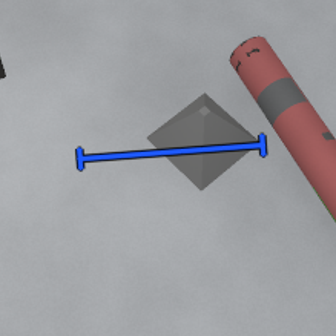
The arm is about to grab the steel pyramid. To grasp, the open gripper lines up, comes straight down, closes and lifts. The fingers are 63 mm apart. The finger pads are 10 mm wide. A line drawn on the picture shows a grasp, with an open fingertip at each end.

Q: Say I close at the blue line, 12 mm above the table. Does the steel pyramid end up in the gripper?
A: No.
